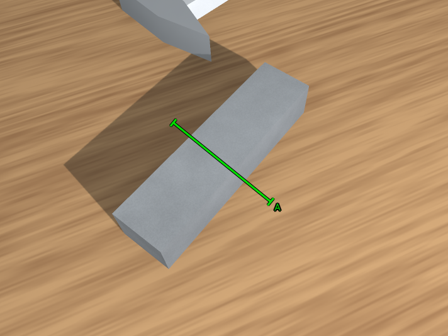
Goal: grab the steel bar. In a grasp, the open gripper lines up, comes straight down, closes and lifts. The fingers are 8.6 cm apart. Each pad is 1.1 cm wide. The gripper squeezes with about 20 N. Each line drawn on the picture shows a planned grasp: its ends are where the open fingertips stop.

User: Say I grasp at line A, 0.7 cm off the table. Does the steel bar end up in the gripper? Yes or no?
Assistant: Yes
